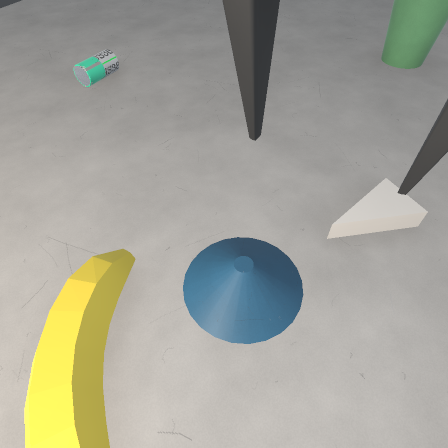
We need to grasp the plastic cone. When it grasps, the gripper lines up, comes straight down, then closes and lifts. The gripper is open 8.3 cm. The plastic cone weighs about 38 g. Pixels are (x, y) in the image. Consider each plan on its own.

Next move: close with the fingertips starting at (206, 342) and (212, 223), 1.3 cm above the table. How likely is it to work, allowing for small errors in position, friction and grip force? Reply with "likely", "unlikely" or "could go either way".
unlikely

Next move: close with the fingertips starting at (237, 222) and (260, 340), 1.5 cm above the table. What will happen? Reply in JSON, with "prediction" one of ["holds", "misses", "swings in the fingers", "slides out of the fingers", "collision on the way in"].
{"prediction": "slides out of the fingers"}

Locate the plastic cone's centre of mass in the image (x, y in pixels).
(242, 278)
